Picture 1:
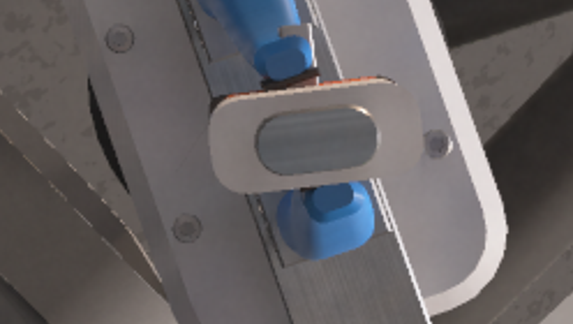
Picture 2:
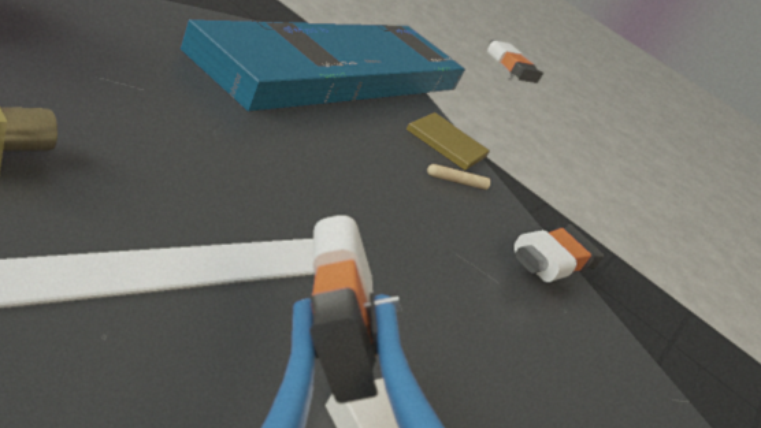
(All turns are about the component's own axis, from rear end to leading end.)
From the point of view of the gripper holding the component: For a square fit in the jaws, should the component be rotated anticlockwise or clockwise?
clockwise

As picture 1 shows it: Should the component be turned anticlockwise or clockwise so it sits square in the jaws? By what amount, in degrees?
anticlockwise, 12 degrees

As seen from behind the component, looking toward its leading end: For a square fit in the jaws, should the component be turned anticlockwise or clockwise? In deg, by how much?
clockwise, 12 degrees

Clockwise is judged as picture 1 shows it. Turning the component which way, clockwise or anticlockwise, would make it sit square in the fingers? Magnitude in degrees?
anticlockwise, 12 degrees
